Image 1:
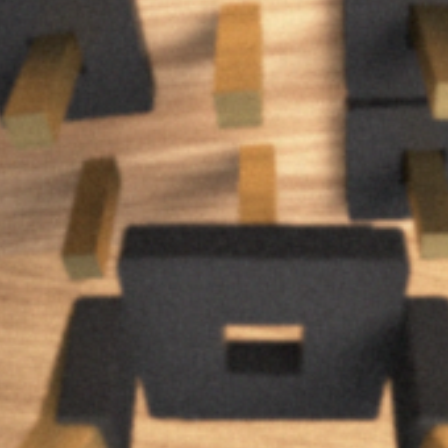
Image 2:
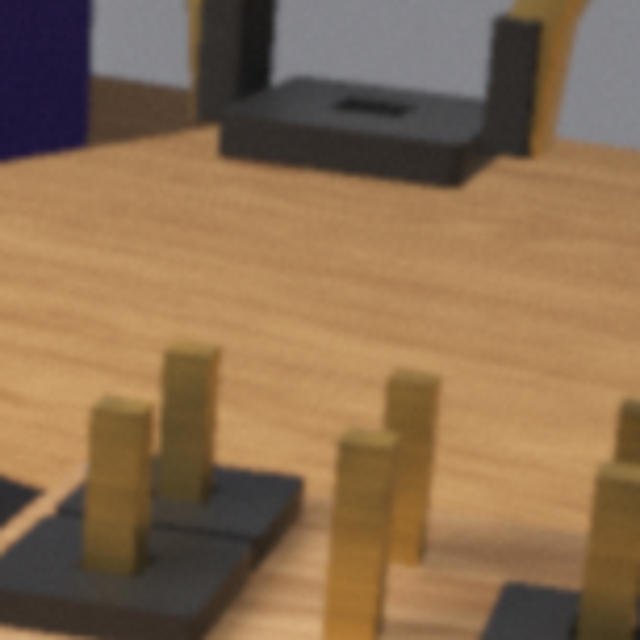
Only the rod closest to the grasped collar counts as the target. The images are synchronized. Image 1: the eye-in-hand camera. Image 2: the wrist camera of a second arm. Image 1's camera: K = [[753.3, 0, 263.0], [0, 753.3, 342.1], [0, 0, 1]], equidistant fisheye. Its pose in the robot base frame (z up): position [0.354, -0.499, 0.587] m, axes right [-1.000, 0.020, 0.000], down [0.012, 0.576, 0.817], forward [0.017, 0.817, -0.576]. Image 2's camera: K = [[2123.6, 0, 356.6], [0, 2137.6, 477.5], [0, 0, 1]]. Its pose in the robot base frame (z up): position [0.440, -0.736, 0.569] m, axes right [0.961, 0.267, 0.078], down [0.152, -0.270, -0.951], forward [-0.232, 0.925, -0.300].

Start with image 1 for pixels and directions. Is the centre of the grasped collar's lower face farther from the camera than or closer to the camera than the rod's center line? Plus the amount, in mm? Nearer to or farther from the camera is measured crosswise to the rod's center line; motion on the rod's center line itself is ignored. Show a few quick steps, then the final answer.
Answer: Image 1: leading end at (263, 315), rod at (238, 110)
Image 2: leading end at (370, 151), rod at (368, 437)
Let g be the gap along the axis, d the offset away from image 1's camera, and s the offset to the right in image 1
s ≈ 5.0 mm
In image 1 it looks 30.9 mm out along the axis: 0.6 g + 0.8 d - 0.02 s = 30.9
In image 2 it looks 45.1 mm out along the axis: 0.96 g + 0.27 d + 0.08 s = 45.1
Solving: g = 45.2 mm, d = 4.9 mm
=> farther, 4.9 mm

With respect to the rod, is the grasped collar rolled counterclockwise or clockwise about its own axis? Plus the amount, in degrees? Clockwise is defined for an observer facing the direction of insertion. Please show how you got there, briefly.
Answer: Across its leading end, its midline runs from (138, 314) to (389, 316)
Matched to the rod, that would run from (140, 321) to (390, 309)
So it's rolled about 5° clockwise
=> clockwise, 5°

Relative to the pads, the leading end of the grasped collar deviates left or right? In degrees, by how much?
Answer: right, 1°
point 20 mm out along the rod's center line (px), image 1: (235, 180)
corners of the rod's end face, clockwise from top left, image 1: (212, 94), (259, 90), (263, 126), (218, 130)
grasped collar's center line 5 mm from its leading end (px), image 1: (263, 340)
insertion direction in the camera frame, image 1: [0.00, -0.82, 0.58]
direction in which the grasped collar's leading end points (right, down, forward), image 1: [0.01, -0.79, 0.62]
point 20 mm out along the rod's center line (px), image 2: (378, 317)
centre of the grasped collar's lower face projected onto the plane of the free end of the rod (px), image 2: (348, 425)
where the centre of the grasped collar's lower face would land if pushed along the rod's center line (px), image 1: (263, 129)
